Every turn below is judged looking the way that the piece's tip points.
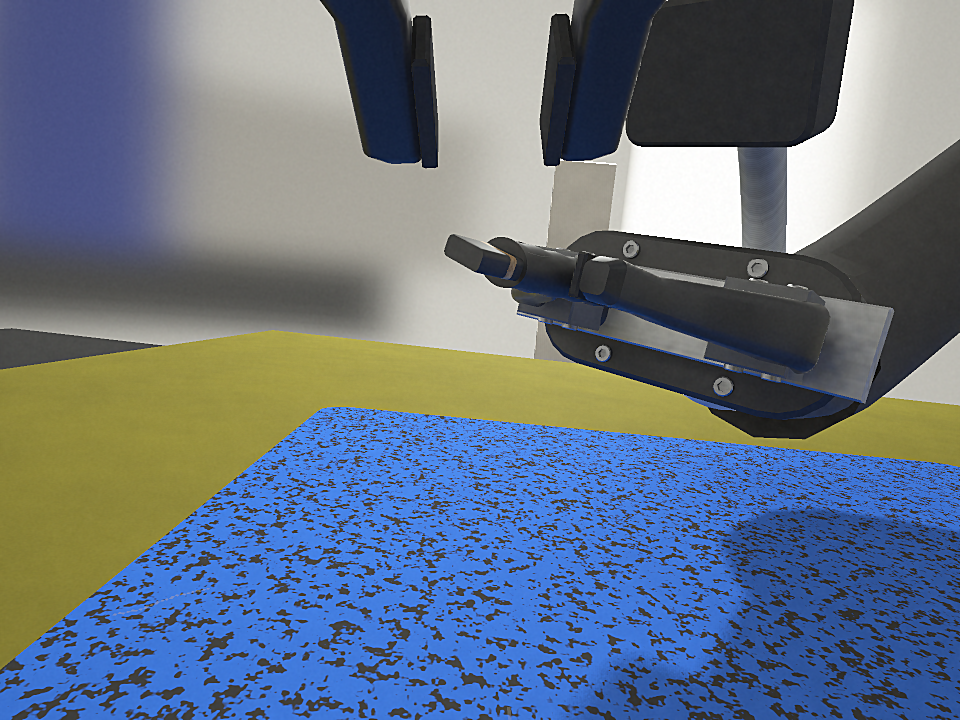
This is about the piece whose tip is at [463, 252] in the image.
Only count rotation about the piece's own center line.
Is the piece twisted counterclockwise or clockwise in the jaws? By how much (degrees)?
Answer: 12° counterclockwise

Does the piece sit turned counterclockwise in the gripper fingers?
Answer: yes
